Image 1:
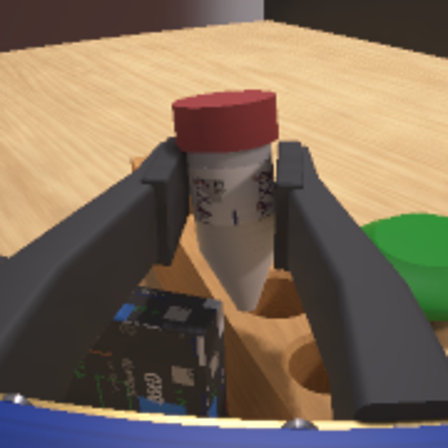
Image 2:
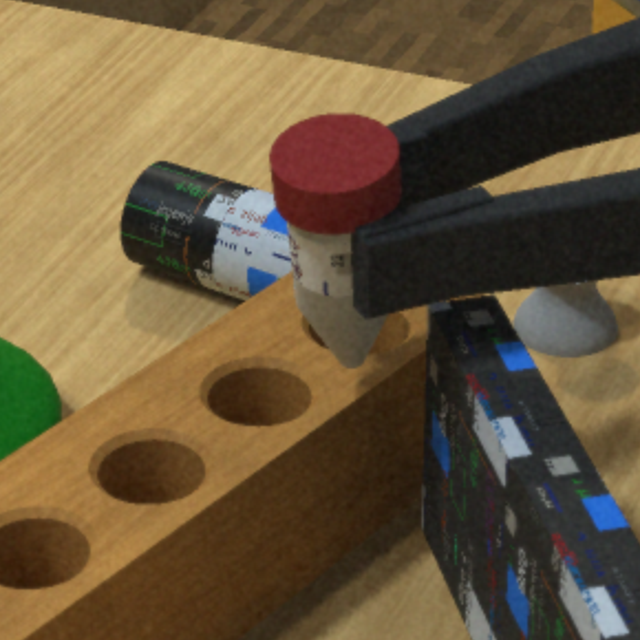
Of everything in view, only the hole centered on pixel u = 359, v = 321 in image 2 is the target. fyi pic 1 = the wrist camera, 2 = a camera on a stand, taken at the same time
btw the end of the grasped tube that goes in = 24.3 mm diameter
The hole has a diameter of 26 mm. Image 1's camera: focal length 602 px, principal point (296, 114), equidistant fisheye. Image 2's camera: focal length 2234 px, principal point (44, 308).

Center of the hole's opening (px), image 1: (332, 361)
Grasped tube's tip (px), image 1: (246, 307)
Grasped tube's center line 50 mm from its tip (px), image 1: (228, 150)
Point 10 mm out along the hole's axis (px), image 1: (334, 335)
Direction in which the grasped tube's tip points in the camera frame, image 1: [0.08, 0.98, 0.18]
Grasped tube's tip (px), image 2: (351, 360)
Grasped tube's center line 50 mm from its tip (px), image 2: (338, 203)
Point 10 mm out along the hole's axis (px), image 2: (359, 289)
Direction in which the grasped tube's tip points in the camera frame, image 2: [0.15, 0.74, 0.65]
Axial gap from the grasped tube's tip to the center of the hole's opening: 8.6 mm
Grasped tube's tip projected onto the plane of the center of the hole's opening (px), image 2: (351, 388)
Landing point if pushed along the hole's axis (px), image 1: (246, 329)

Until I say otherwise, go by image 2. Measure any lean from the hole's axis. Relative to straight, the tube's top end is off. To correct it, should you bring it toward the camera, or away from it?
away

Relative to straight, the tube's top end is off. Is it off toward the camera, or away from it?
toward

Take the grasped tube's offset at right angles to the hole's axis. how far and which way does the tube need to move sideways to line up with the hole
1.8 mm right

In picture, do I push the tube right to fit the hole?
Yes

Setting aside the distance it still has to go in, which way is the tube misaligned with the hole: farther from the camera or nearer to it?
Nearer

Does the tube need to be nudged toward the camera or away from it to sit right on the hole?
Away from it

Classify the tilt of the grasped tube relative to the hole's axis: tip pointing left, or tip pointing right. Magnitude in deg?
Right, 4°

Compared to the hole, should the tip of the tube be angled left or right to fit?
Left.

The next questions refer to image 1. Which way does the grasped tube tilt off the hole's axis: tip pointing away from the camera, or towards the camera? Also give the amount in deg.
Towards, 7°
